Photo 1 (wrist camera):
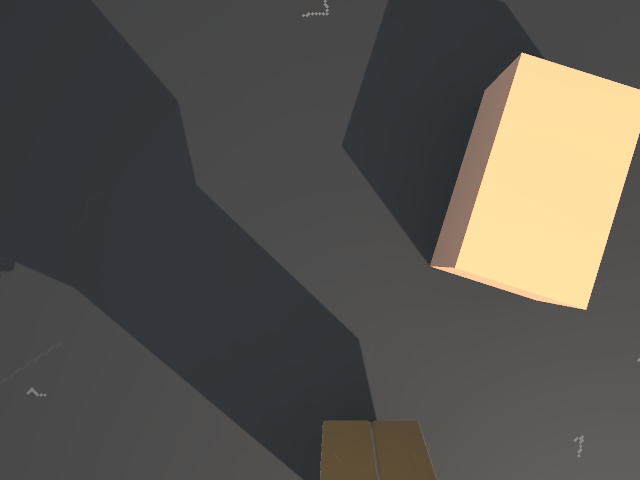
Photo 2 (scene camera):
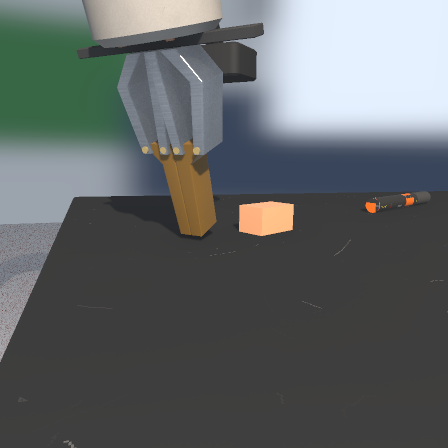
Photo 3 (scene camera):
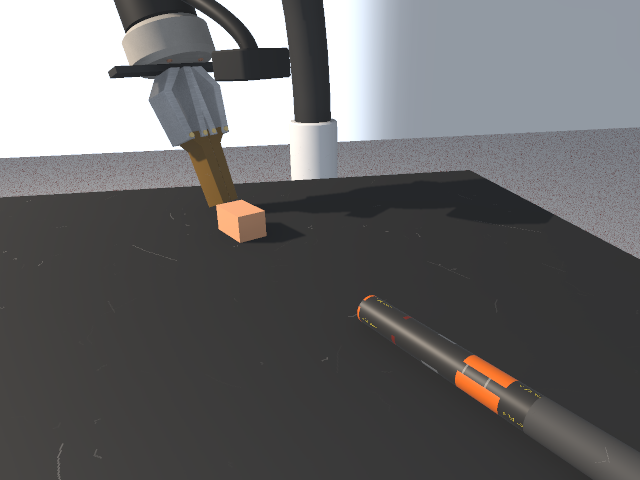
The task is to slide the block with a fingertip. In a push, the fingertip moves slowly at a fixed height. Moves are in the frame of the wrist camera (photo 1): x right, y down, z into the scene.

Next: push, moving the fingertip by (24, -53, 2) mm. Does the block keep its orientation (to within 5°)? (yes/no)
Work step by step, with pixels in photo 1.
The push goes from (368, 469) to (486, 201).
In photo 1, it goes mostly up.
The center of mass is at (529, 188). Projected to the push's height, it's at (525, 189).
The push's line passes left of the center of mass.
Pushing up, left of the center of mass, turns it clockwise.
Answer: no

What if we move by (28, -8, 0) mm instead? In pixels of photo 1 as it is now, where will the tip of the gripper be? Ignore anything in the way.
(513, 428)

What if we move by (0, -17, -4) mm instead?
(371, 390)
